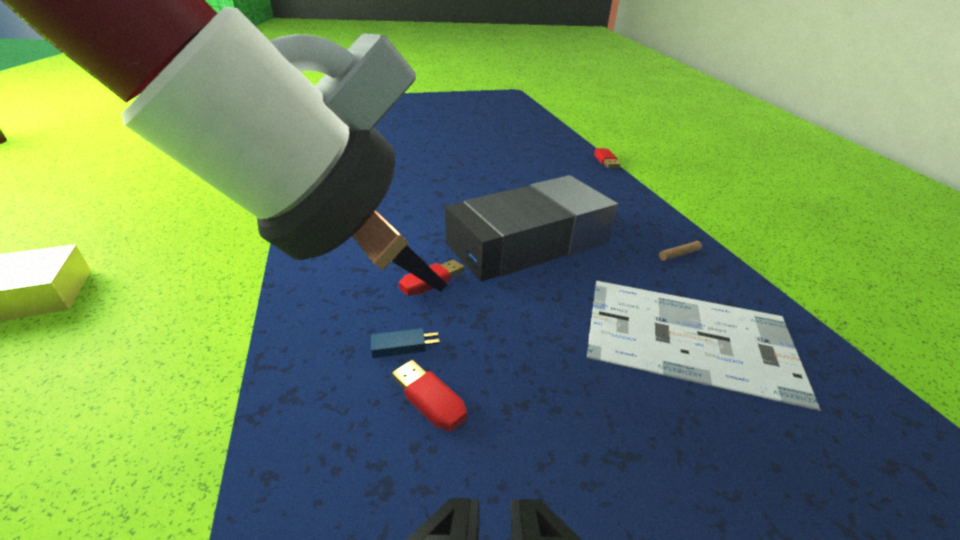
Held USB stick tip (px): (459, 265)
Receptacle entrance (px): (471, 259)
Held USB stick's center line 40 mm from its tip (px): (403, 288)
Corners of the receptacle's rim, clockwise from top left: (467, 250), (476, 260), (476, 267), (467, 257)
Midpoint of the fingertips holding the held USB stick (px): (434, 278)
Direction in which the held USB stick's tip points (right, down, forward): [0.79, -0.34, 0.51]
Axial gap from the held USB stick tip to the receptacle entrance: 8.4 mm
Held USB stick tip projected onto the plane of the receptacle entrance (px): (470, 262)

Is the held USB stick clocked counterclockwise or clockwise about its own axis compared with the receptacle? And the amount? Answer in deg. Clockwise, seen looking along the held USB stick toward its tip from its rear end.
Counterclockwise, 8°

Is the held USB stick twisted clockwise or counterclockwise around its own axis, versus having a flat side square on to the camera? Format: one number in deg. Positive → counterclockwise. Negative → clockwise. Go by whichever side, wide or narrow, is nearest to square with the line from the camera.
-33

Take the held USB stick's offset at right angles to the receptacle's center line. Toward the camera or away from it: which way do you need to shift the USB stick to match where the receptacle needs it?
Toward

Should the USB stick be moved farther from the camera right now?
No

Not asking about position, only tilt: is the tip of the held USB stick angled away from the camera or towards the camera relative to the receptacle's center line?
Away

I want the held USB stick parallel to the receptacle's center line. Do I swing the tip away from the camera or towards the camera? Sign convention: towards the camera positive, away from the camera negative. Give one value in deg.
6

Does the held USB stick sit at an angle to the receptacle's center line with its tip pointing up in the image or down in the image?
Up

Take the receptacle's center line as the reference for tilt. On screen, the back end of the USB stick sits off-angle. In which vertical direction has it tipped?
Down
